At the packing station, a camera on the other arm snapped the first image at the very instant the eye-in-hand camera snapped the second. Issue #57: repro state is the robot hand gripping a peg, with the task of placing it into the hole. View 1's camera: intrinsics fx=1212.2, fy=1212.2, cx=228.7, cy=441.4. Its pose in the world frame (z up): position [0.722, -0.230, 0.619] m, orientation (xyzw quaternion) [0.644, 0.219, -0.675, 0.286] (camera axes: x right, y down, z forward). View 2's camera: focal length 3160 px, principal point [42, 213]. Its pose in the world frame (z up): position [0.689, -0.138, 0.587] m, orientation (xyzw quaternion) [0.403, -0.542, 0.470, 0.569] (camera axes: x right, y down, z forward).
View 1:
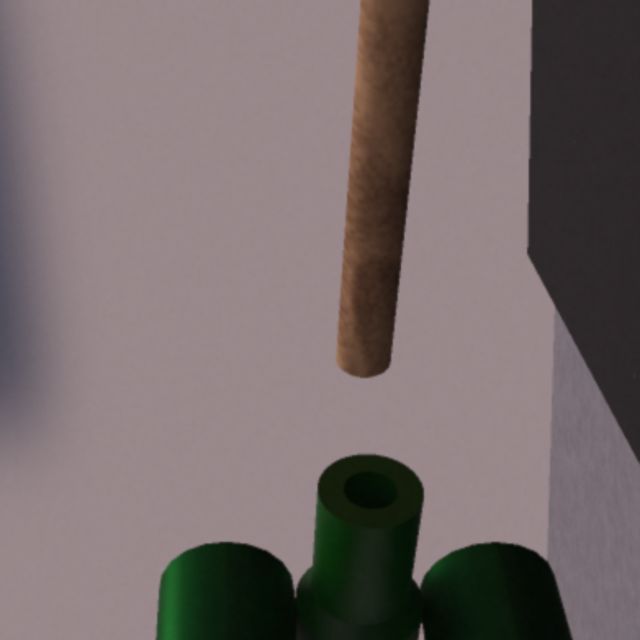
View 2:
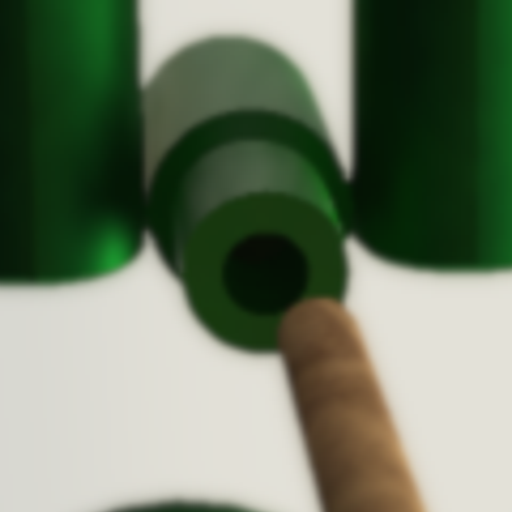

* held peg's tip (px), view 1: [362, 362]
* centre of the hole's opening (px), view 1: [370, 490]
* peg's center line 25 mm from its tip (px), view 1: [388, 74]
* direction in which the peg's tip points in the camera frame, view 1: [0.01, 0.74, 0.67]
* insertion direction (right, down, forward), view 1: [0.00, 0.74, 0.67]
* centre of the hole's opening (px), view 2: [265, 274]
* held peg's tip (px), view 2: [319, 338]
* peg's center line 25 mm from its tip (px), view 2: [367, 492]
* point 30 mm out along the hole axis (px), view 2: [306, 438]
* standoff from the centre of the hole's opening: 15 mm
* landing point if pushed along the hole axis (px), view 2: [297, 265]
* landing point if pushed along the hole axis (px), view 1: [351, 493]
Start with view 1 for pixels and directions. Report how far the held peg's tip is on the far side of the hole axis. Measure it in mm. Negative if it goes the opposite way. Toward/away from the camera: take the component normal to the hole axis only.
-1
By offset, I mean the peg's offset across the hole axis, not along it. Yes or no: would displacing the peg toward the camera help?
No
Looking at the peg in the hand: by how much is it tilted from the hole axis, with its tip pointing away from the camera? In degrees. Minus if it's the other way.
0.4
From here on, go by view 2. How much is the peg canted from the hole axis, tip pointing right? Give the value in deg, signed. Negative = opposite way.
-0.3
